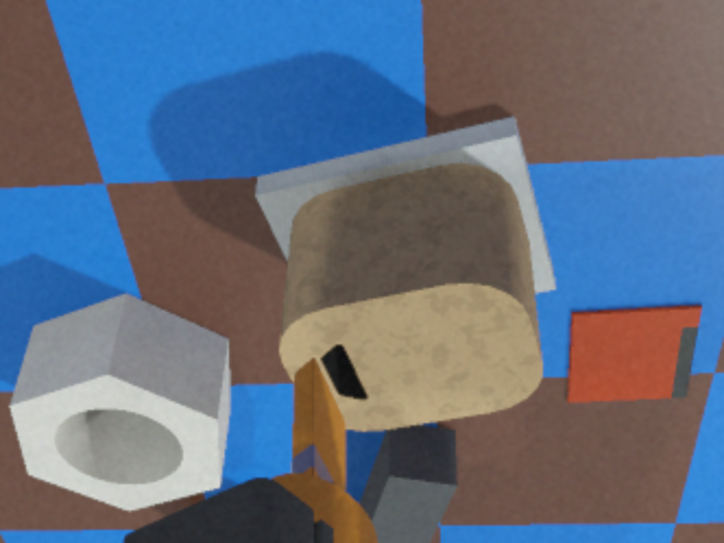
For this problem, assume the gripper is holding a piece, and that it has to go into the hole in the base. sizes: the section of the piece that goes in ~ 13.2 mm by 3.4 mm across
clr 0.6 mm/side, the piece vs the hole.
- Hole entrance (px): [342, 374]
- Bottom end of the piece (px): [317, 391]
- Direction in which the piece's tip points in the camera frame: [0.00, -0.74, 0.67]
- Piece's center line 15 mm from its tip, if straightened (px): [310, 492]
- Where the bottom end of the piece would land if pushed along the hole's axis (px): [327, 248]
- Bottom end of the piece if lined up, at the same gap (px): [336, 513]
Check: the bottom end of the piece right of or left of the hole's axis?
Left
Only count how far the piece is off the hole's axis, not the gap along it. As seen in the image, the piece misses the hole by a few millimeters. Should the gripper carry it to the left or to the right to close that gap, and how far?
To the right, 3.4 mm
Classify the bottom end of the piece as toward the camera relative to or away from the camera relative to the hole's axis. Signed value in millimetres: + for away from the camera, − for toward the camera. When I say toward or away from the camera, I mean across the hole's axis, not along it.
-27.4
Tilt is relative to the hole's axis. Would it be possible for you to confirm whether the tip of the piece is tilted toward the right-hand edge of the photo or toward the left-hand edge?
It is tilted toward the left-hand edge.
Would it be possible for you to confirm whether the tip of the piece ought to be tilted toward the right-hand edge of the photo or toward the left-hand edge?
It ought to be tilted toward the right-hand edge.
